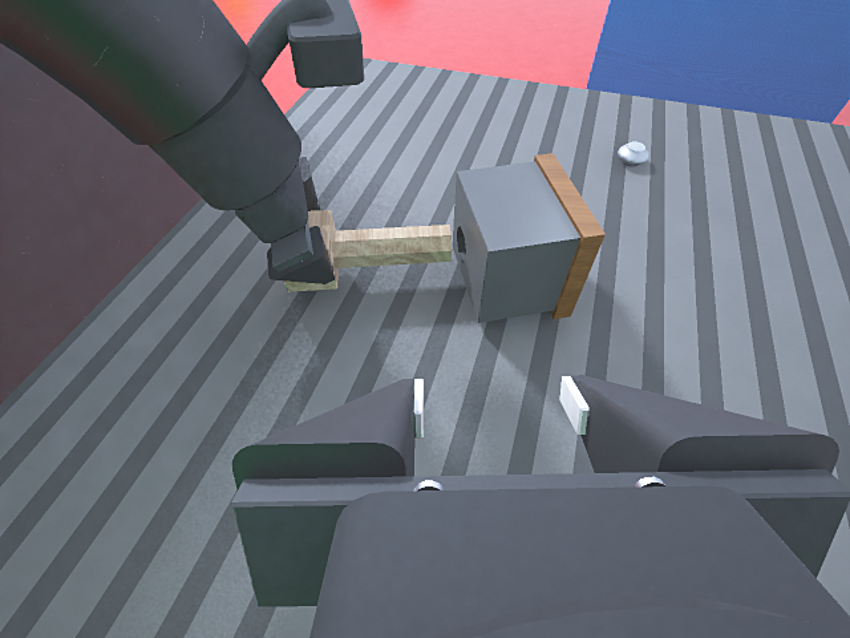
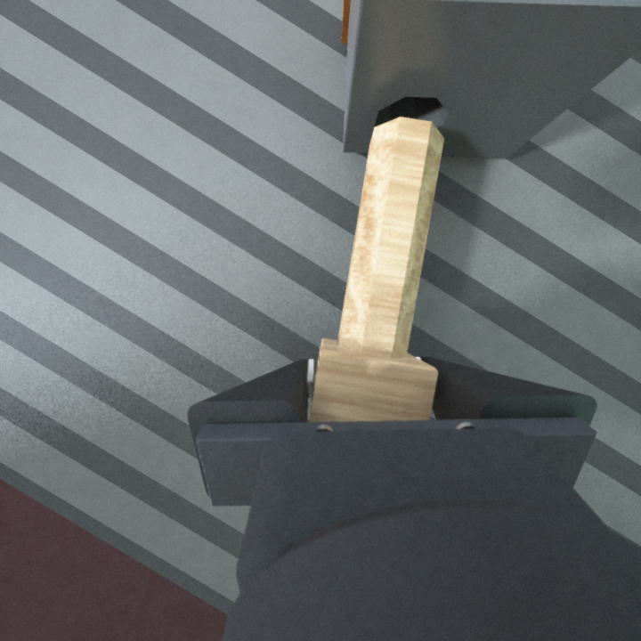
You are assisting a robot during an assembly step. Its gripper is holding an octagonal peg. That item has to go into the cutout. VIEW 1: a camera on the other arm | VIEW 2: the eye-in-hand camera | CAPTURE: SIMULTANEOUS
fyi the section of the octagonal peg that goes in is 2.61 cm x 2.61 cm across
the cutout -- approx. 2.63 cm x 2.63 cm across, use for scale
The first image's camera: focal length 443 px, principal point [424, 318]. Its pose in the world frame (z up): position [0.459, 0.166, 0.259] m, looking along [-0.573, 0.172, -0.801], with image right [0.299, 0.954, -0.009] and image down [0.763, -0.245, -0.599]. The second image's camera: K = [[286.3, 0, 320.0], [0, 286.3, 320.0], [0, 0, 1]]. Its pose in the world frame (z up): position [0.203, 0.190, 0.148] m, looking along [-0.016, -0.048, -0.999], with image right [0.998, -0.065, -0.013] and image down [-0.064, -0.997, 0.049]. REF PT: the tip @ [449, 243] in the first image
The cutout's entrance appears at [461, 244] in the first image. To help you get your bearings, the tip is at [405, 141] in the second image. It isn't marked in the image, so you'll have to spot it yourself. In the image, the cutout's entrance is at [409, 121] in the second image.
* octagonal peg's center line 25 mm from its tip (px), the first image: [415, 245]
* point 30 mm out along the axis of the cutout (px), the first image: [420, 250]
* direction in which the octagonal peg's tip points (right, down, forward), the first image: [1.00, -0.06, 0.05]
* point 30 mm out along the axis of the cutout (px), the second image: [405, 199]
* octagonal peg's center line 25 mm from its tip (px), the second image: [394, 206]
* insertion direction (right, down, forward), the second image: [0.04, -1.00, -0.05]
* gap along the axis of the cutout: 8.5 mm
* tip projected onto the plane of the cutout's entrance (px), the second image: [406, 118]
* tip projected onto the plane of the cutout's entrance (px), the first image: [460, 241]
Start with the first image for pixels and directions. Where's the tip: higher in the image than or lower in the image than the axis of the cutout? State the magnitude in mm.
2.3 mm higher
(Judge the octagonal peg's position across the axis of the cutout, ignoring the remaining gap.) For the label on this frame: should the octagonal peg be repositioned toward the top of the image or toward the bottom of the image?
Bottom
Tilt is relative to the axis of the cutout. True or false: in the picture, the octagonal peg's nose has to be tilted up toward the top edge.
True
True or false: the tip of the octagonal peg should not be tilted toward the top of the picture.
False
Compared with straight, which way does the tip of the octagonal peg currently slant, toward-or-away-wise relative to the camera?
Toward the camera
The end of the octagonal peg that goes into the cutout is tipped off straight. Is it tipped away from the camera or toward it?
toward
